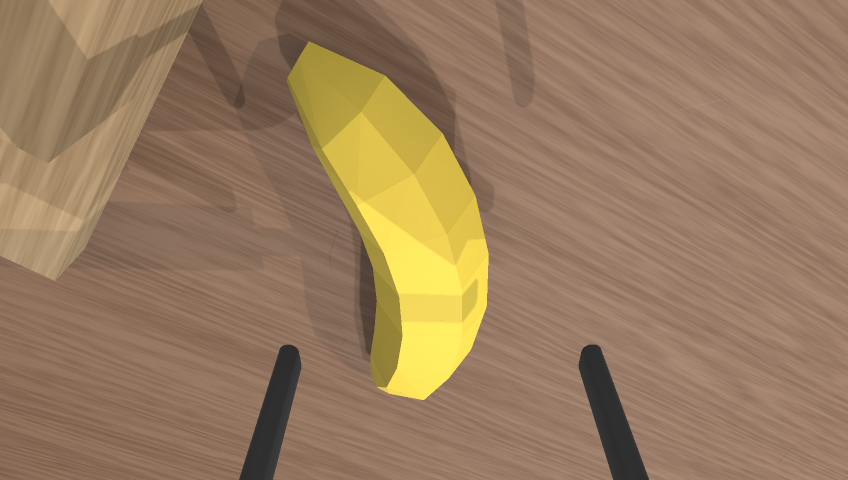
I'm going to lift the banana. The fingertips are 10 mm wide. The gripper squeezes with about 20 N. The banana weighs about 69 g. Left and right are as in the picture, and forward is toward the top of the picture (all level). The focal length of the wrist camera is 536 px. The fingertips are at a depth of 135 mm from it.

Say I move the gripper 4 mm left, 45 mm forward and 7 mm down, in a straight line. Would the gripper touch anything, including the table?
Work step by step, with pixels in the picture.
Path of the gripper's tip: (439, 354) to (425, 184)
Height above the table: 45 mm to 38 mm
Nothing is in the way.
Answer: No.

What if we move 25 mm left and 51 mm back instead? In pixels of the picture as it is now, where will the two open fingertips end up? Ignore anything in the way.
(241, 472) and (470, 472)

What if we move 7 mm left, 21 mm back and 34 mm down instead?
(309, 324) and (523, 323)

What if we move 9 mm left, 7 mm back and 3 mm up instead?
(267, 383) and (541, 383)

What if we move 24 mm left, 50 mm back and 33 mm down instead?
(270, 386) and (466, 386)
